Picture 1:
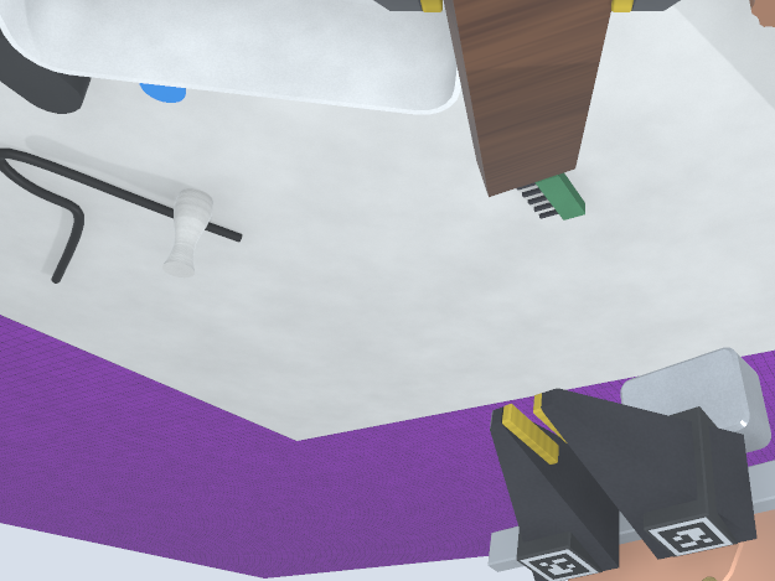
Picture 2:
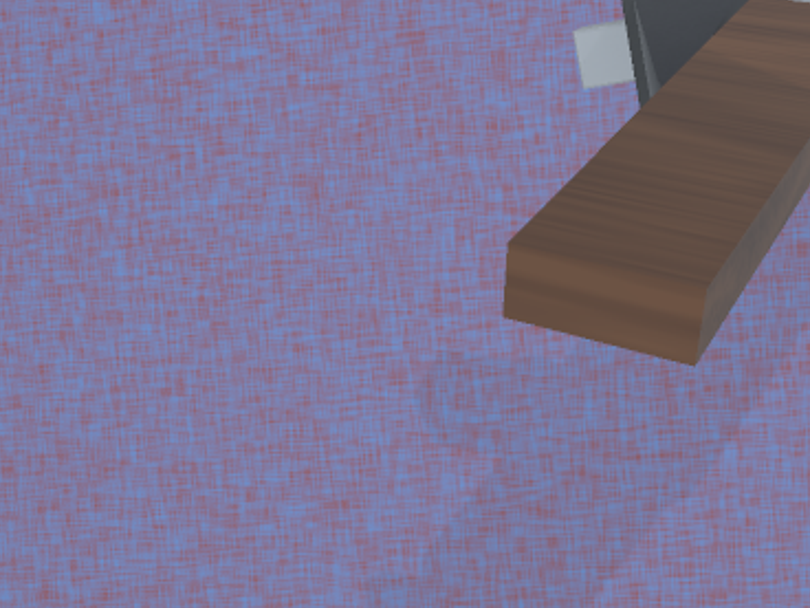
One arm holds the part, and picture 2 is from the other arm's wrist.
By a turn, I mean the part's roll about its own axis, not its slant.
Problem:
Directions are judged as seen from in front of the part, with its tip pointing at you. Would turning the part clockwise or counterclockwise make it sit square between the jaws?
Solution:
Counterclockwise
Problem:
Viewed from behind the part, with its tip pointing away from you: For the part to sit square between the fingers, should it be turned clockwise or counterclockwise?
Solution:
Clockwise
